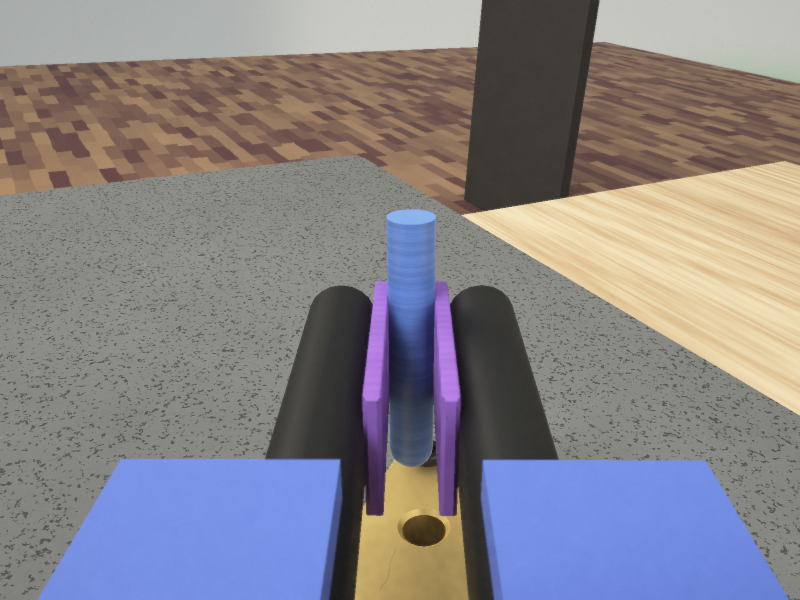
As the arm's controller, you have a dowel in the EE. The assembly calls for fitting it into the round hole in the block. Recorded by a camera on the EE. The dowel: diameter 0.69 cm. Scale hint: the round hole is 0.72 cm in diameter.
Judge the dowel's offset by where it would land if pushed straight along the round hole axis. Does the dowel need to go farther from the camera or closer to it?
Closer to the camera, by 3.2 mm.

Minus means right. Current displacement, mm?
1.9 mm
